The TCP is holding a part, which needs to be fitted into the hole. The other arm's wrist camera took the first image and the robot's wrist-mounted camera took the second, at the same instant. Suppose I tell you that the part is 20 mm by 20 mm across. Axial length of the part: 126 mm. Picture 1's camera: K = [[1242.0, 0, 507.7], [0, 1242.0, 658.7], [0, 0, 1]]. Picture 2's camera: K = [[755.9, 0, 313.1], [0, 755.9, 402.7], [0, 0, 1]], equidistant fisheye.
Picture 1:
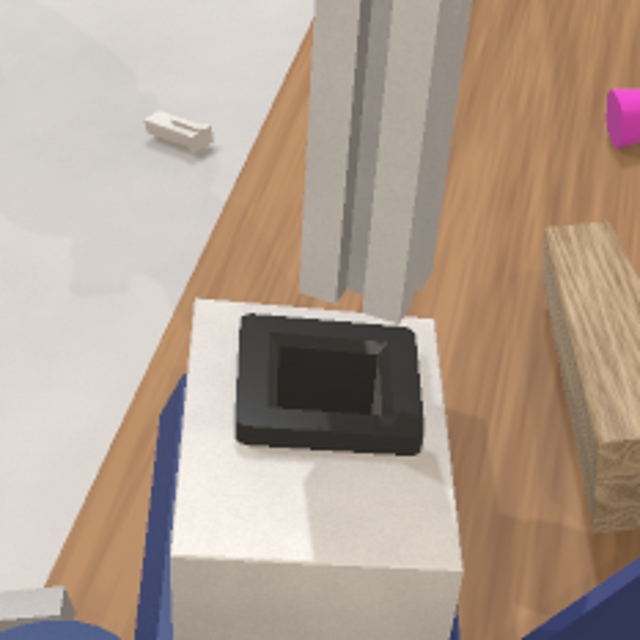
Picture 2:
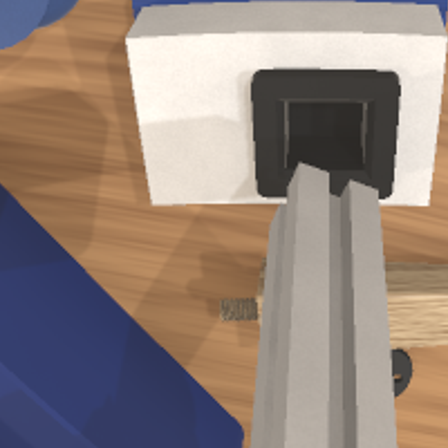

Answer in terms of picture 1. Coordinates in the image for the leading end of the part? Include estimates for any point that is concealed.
(367, 282)
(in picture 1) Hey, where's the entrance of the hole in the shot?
(330, 373)
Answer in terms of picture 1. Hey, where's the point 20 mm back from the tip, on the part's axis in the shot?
(377, 185)
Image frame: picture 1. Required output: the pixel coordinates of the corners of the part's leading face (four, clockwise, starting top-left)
(337, 242), (432, 272), (399, 324), (298, 292)
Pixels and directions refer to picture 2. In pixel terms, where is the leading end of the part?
(323, 207)
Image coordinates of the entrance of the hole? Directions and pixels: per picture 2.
(325, 140)
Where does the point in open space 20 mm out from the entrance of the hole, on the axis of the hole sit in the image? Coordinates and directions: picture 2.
(324, 183)
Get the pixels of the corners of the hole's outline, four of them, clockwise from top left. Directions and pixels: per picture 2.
(283, 105), (367, 106), (364, 174), (285, 173)
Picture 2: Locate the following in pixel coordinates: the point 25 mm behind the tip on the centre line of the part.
(322, 275)
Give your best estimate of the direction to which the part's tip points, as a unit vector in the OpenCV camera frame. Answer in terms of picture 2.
[0.02, -0.78, 0.63]
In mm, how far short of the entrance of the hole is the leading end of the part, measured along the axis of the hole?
22 mm
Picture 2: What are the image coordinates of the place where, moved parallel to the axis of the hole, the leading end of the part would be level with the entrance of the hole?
(323, 158)
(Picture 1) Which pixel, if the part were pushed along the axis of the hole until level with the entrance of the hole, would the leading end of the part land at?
(357, 376)
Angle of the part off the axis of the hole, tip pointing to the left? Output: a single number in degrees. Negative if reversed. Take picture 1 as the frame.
0.0
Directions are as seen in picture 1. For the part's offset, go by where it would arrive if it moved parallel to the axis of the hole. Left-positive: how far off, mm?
-6 mm
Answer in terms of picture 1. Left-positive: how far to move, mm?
6 mm
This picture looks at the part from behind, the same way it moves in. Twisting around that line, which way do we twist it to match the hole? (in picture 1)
Counterclockwise.
